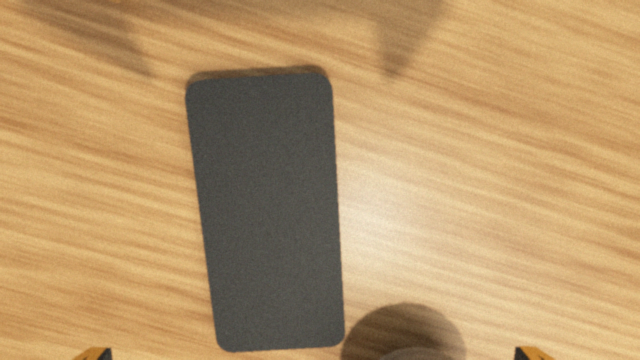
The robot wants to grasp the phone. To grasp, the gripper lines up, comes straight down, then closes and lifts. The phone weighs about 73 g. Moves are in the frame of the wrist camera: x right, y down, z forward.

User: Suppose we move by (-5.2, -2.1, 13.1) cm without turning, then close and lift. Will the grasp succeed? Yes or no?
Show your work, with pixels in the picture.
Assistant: Open fingertips: (121, 220) and (308, 220)
Their height above the table: 0.6 cm
Way in: a finger hits the phone at (310, 225).
Answer: No
